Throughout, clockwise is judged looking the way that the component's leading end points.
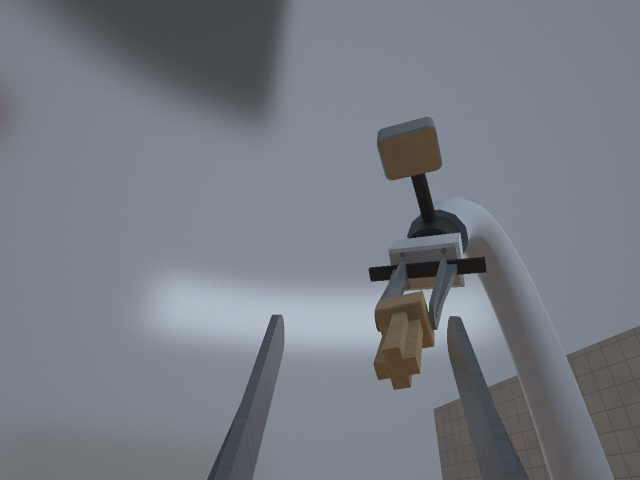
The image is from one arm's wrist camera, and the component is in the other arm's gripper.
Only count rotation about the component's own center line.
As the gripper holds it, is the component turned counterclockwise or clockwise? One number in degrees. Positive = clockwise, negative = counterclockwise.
7
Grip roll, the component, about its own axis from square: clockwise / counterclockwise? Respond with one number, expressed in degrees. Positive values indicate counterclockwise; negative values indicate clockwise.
-7
